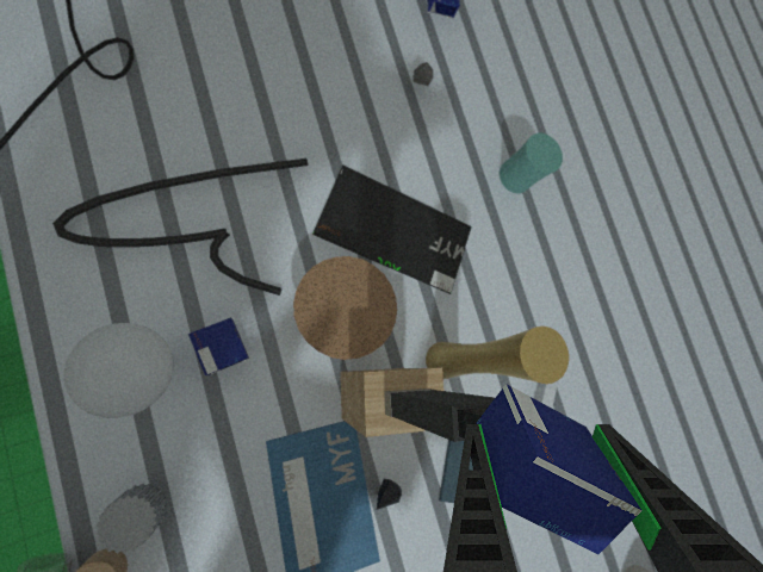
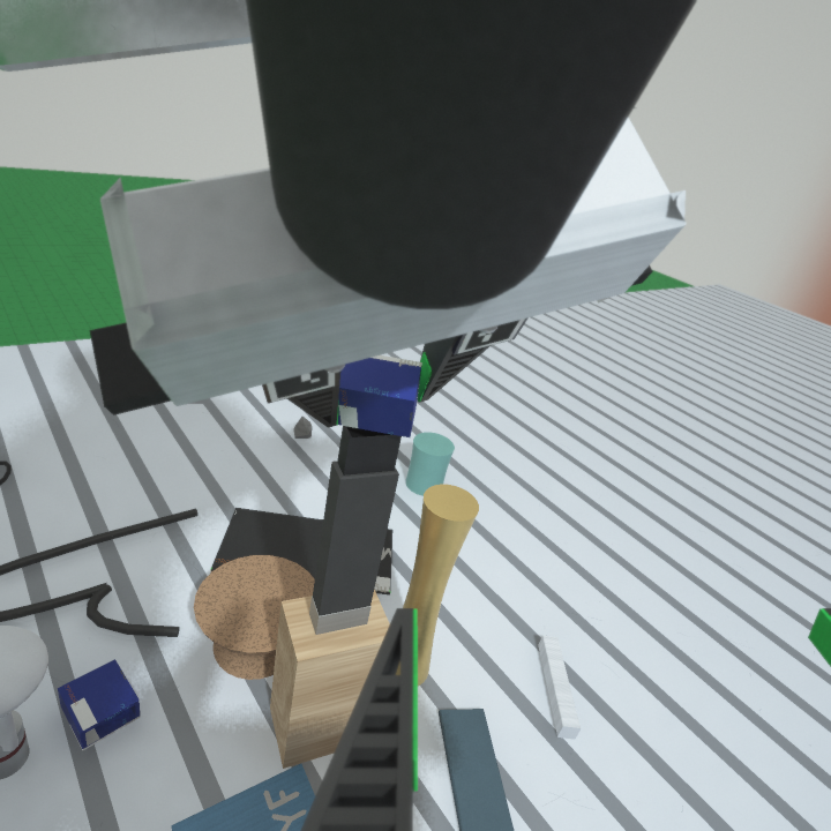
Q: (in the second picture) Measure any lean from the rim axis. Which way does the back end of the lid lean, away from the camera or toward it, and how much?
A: Toward the camera, 34 degrees.
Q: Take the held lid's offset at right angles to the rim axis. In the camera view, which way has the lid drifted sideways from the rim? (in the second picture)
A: To the right
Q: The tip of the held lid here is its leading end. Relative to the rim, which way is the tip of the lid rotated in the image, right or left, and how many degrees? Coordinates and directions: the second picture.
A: Right, 5 degrees
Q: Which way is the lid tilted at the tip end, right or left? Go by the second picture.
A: Right
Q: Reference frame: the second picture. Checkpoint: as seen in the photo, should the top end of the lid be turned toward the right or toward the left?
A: right
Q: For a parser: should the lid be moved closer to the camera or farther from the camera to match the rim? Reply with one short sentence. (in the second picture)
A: It should be moved closer to the camera.
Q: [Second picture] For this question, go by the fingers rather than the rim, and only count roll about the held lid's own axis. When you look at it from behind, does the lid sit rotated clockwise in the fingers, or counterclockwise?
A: clockwise
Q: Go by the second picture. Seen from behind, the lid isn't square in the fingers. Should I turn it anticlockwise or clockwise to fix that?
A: anticlockwise
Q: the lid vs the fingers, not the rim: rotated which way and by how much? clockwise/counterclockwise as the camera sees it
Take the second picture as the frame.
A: clockwise, 30°
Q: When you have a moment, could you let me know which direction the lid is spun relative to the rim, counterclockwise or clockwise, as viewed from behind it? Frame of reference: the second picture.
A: Clockwise
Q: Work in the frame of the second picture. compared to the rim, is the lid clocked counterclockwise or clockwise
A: clockwise
